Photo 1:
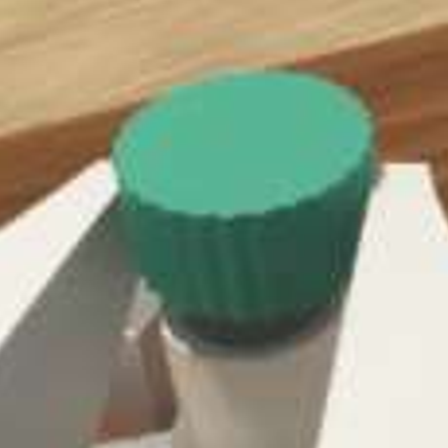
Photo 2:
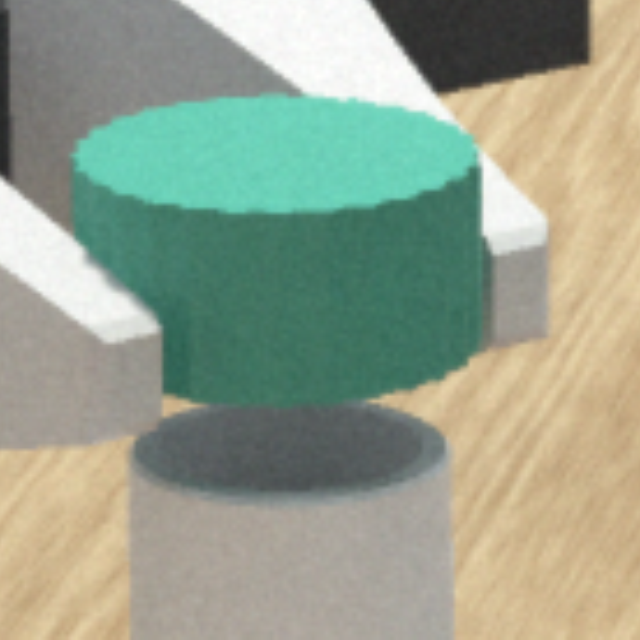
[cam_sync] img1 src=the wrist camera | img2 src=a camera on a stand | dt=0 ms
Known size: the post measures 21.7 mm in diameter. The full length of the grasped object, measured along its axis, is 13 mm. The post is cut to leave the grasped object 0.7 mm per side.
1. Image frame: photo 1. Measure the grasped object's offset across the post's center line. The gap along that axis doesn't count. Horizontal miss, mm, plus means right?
1 mm
